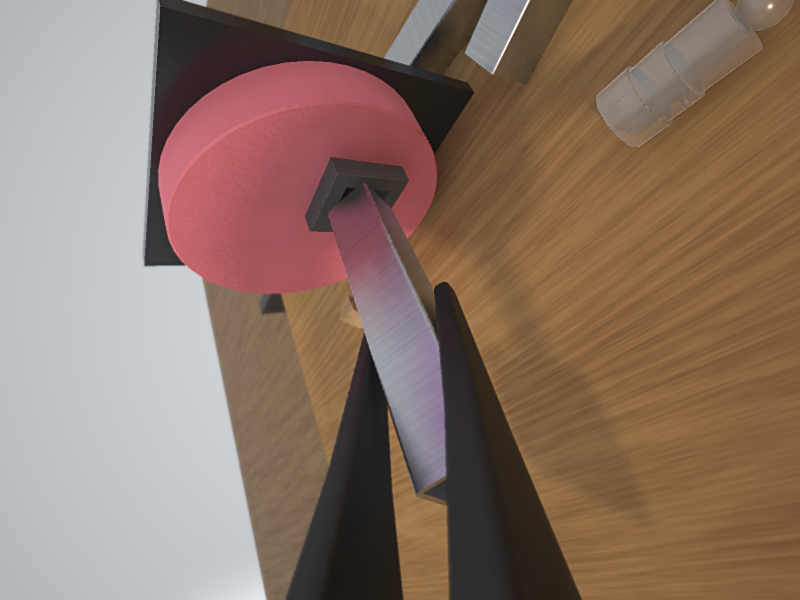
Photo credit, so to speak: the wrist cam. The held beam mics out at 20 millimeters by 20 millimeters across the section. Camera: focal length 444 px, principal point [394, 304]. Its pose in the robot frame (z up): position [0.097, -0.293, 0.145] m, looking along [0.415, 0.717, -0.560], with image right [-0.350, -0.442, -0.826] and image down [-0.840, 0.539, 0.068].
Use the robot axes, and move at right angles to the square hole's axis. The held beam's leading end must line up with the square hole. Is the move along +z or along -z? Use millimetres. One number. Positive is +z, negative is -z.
-3

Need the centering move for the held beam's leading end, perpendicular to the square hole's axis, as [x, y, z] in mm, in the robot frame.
[0.0, 3.4, -3.0]

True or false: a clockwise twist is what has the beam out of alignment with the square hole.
True

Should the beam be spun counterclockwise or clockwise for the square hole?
Counterclockwise

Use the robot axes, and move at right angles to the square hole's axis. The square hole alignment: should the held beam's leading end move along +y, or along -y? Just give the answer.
+y

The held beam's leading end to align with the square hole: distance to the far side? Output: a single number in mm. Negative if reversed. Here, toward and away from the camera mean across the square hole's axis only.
5

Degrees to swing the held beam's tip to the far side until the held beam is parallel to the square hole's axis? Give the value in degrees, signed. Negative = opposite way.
-20

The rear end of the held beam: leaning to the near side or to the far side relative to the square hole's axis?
near side
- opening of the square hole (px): [359, 207]
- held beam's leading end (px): [361, 213]
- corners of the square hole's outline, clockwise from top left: [346, 187], [389, 191], [370, 224], [328, 222]
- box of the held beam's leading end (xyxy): [326, 180, 394, 242]
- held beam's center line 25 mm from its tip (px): [375, 248]
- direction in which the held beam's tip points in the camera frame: [-0.27, -0.66, 0.70]
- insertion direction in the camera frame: [-0.35, -0.84, 0.42]
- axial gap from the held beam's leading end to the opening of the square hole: 7 mm
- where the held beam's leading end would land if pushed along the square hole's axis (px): [355, 200]
